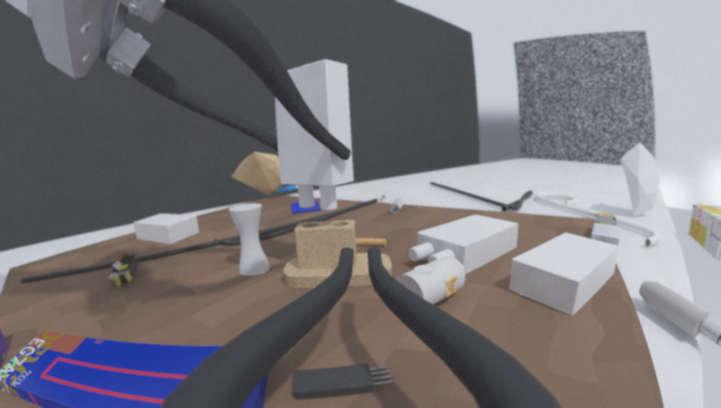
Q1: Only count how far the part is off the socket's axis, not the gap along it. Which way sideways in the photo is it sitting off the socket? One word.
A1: left
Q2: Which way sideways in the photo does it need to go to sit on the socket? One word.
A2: right
